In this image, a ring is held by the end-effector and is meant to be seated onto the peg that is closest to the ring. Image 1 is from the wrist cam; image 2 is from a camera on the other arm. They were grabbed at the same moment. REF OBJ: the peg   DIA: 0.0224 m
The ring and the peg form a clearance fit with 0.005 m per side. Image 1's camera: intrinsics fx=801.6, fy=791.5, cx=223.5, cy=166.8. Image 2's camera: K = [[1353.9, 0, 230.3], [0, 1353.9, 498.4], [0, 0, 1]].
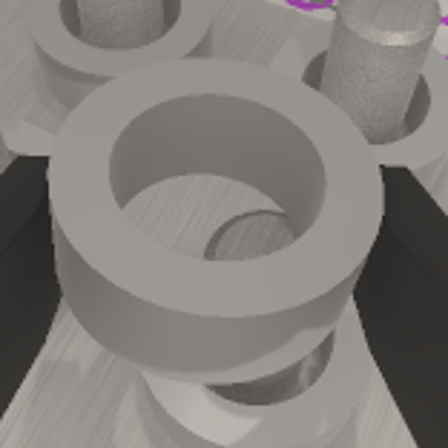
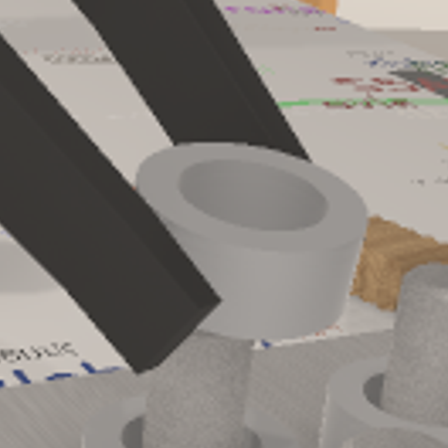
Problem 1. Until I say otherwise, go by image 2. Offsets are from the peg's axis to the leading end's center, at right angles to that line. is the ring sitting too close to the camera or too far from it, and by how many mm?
too far from the camera, 9 mm
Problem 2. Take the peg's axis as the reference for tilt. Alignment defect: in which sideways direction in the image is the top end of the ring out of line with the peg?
Right
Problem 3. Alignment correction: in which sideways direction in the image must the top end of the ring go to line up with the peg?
Left
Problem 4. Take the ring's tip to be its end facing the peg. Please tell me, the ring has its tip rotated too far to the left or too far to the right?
Too far to the left.
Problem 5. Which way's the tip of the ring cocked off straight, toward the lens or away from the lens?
Away
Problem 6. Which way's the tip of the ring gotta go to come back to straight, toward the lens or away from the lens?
Toward
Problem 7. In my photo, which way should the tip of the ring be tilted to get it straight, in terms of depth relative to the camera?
Toward the camera
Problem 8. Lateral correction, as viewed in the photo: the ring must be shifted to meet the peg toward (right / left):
Left
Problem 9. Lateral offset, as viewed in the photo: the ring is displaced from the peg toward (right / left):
Right
